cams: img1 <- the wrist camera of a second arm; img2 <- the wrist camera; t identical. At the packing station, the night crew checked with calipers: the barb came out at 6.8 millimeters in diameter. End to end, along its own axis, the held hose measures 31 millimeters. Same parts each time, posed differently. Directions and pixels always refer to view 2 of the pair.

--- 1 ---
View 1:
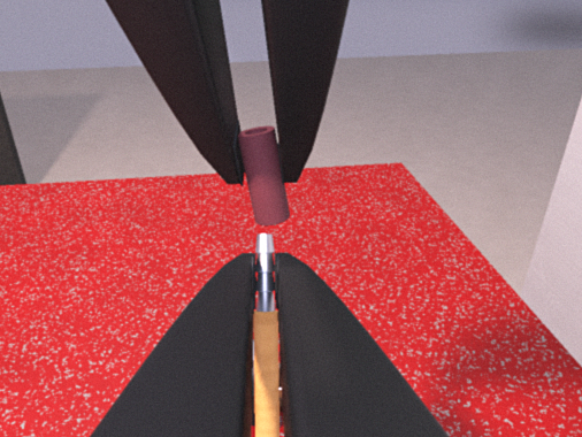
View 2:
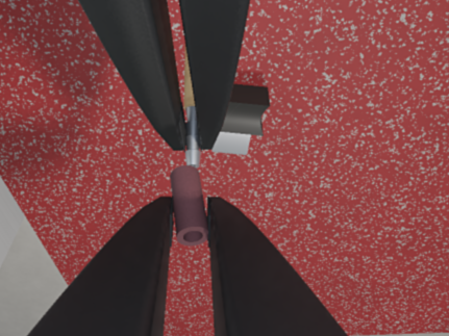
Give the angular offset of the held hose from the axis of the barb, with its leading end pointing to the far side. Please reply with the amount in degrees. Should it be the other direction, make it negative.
+24
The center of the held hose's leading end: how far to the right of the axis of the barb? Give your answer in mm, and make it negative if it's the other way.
-3
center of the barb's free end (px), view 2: x=192, y=166

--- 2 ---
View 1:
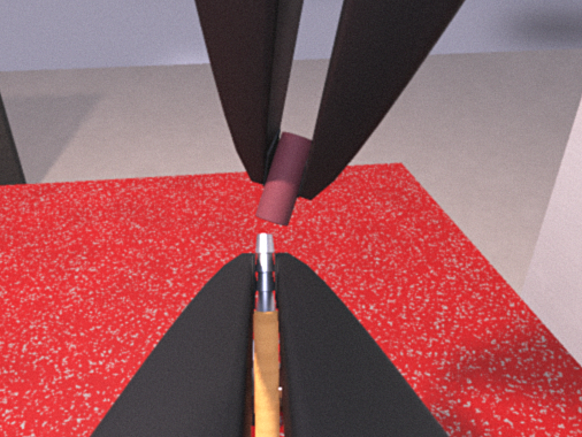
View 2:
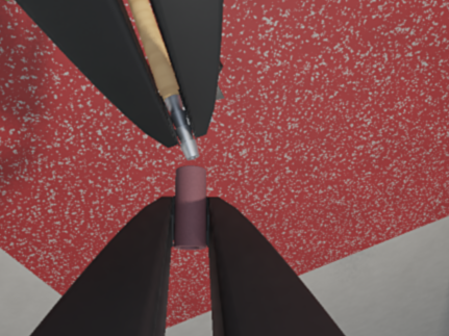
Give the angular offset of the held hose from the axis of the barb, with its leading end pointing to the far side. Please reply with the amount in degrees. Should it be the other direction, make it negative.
+6
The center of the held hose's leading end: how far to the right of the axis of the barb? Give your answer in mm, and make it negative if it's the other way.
-2
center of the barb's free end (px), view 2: x=193, y=157

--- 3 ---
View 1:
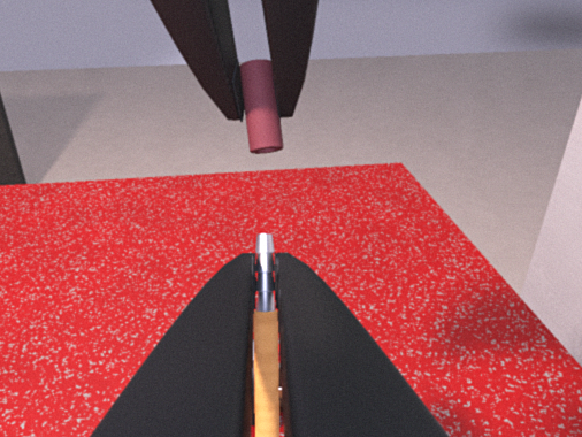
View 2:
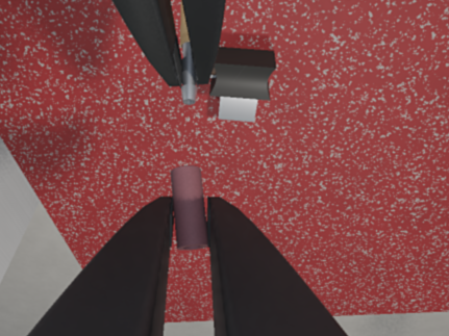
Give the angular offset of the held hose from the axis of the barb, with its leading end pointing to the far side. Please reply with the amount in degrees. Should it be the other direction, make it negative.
0
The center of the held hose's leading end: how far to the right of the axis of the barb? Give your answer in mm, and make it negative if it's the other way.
-1
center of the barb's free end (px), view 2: x=189, y=101

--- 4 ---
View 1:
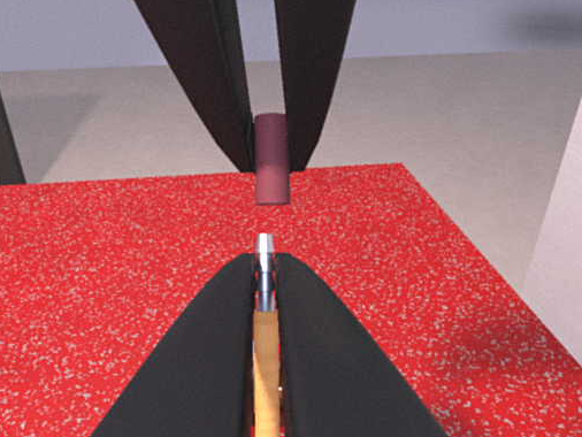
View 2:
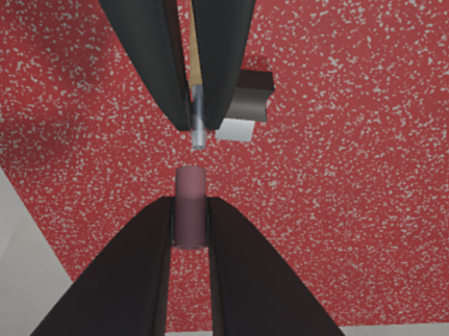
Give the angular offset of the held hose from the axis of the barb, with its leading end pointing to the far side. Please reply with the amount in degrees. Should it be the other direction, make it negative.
0
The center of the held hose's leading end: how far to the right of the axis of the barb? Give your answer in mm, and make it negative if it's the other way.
-3
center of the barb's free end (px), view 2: x=199, y=147

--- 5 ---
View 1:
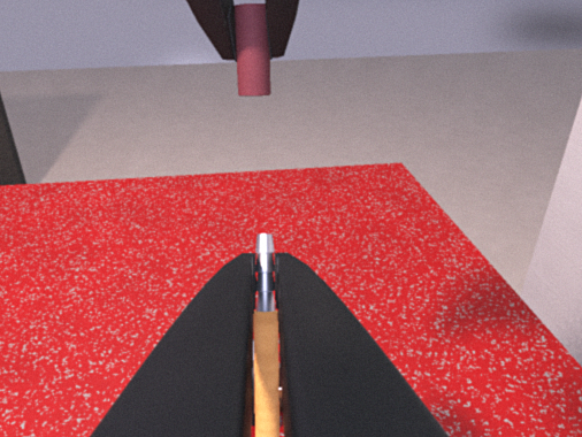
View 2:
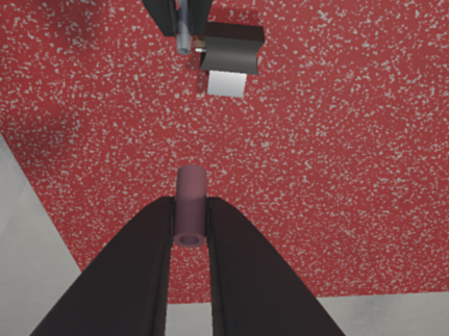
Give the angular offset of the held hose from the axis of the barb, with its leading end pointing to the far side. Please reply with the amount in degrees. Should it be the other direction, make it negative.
+18
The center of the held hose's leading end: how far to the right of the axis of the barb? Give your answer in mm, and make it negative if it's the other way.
+4
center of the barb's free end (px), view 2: x=183, y=51

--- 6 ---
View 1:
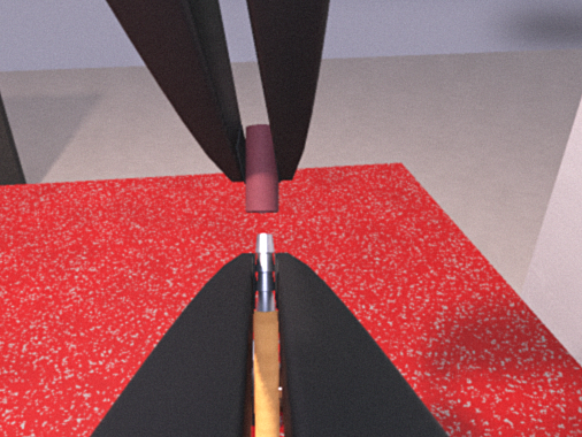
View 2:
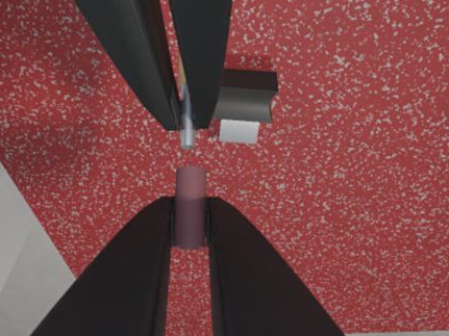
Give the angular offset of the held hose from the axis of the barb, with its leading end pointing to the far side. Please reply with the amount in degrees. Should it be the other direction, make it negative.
-1
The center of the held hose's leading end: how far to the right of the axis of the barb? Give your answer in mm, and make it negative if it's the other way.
+2
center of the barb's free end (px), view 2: x=187, y=147
